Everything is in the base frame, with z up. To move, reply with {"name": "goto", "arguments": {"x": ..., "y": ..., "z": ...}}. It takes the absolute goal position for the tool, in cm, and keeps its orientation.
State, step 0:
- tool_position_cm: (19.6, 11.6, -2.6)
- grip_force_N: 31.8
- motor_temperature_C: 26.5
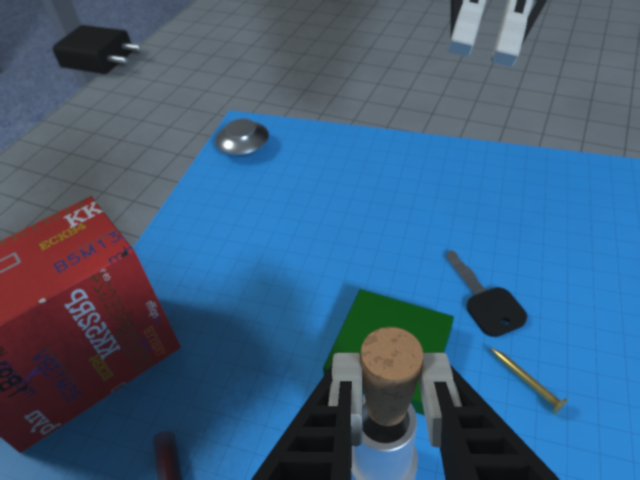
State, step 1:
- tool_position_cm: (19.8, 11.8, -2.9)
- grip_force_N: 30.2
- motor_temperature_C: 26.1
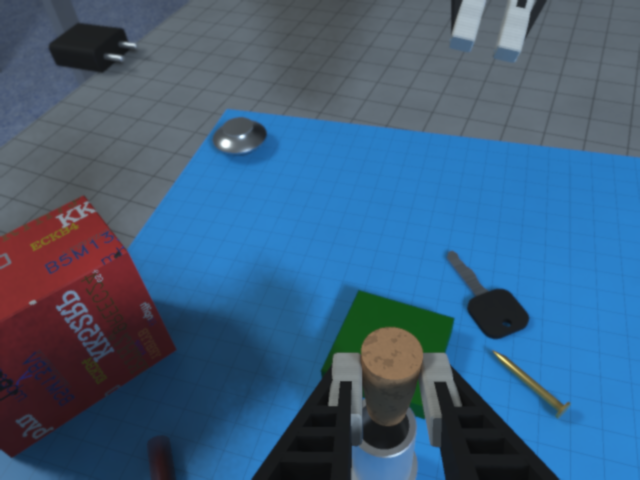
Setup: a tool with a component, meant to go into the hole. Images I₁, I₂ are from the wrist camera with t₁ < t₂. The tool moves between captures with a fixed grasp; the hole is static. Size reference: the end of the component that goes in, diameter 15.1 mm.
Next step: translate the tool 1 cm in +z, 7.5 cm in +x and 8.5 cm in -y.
{"name": "goto", "arguments": {"x": 27.3, "y": 3.3, "z": -1.9}}

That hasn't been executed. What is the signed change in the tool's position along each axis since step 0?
(0.2, 0.2, -0.3)
